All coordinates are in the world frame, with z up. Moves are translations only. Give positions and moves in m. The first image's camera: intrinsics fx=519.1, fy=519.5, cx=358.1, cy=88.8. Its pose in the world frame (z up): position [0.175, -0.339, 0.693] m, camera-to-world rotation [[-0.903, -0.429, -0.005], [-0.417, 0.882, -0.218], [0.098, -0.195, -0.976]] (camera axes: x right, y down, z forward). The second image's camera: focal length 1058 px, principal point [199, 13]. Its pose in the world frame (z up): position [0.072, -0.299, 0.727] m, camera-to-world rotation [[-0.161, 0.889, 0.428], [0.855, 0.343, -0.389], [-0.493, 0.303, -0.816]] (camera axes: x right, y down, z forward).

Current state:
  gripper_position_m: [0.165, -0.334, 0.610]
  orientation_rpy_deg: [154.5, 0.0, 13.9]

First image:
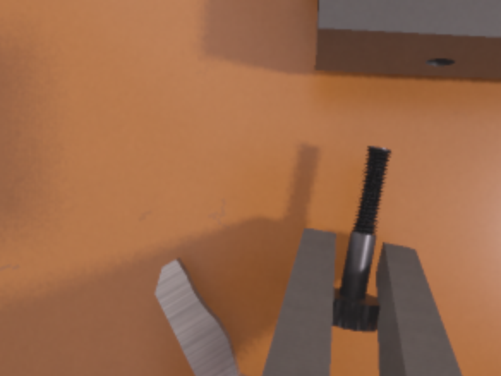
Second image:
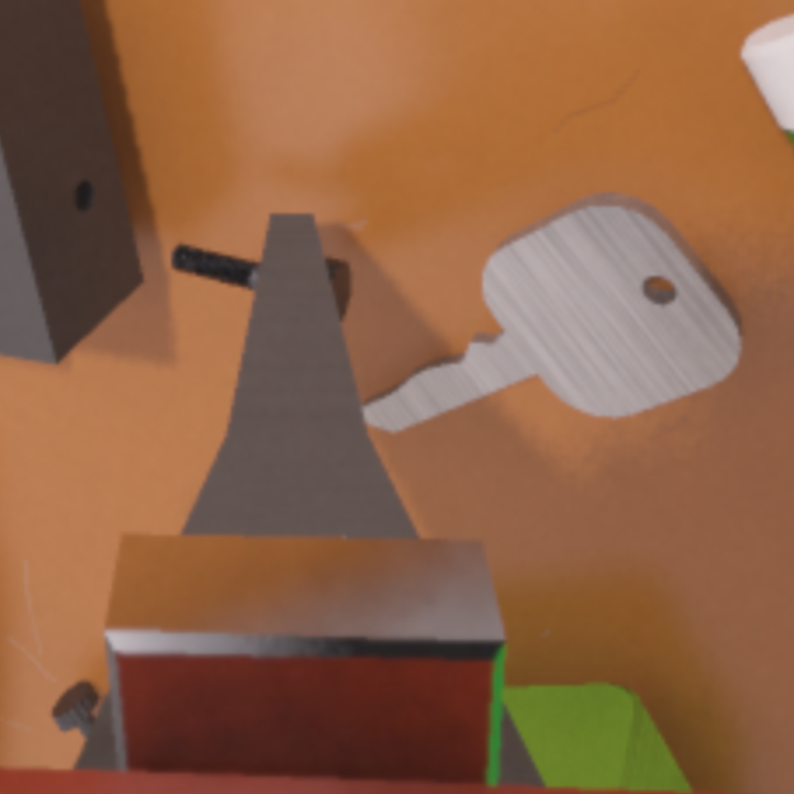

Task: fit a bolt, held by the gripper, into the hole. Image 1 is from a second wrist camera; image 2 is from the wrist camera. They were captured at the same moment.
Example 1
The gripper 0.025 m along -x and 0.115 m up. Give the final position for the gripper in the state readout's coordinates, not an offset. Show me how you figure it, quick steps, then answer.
Now at [0.165, -0.334, 0.610]
Move by [-0.025, 0.000, 0.115]
x: 0.165 - 0.025 = 0.140
y: -0.334 + 0.000 = -0.334
z: 0.610 + 0.115 = 0.725
Final answer: [0.140, -0.334, 0.725]
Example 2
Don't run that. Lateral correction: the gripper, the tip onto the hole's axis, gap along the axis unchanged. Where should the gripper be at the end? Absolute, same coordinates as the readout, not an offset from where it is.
[0.157, -0.338, 0.611]
